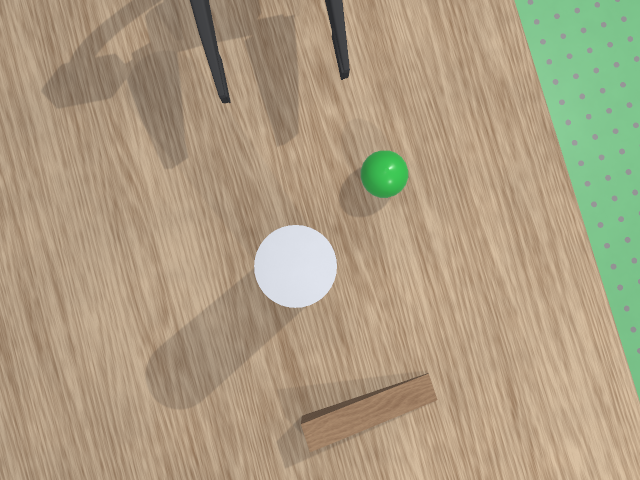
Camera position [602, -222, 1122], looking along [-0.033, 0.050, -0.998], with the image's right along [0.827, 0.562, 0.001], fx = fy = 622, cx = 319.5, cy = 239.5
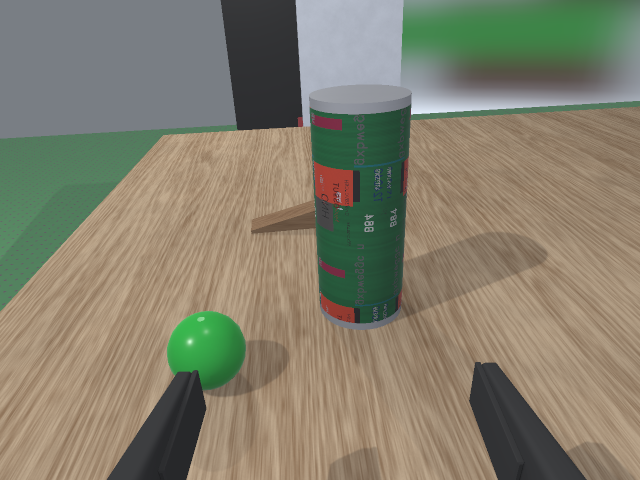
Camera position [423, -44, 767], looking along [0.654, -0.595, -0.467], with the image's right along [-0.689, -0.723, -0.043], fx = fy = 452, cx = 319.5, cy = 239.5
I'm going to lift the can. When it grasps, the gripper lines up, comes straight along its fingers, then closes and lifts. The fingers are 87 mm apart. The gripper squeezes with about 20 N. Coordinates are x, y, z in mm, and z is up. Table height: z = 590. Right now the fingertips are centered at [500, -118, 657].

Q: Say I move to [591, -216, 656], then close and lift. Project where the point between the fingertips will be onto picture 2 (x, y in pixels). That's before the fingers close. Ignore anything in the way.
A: [342, 214]

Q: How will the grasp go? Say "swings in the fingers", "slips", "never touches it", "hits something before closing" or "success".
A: success

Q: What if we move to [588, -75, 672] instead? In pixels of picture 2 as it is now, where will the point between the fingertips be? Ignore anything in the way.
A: [89, 297]

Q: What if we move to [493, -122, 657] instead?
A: [359, 389]

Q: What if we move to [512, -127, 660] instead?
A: [330, 348]
